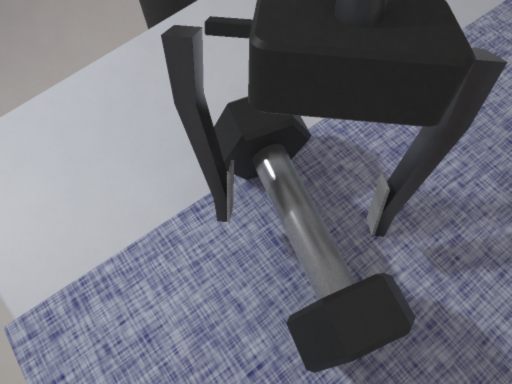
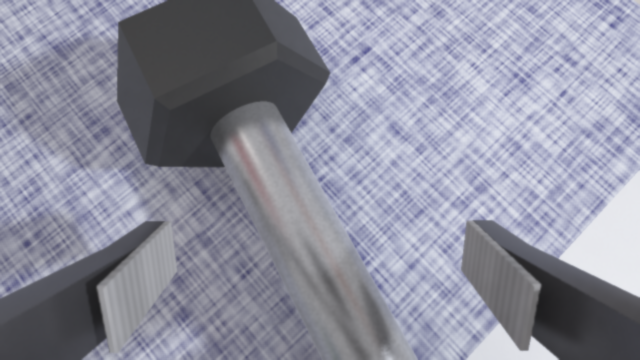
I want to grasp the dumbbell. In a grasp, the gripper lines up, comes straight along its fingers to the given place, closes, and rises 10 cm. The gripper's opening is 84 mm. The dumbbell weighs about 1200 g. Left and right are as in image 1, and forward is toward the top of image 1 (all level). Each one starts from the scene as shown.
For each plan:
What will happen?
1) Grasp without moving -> It slips out of the fingers as they lift.
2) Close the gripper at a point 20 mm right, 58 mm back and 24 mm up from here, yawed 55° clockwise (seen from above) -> It slips out of the fingers as they lift.
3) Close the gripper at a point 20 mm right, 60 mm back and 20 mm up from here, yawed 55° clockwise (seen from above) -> It slips out of the fingers as they lift.
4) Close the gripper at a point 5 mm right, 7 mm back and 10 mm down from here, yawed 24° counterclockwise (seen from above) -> It's held firmly, and lifts cleanly.
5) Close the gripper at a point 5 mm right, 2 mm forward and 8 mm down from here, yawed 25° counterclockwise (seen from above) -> It's held firmly, and lifts cleanly.
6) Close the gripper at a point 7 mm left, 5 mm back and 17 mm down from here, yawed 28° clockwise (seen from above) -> A finger hits the dumbbell on the way in.
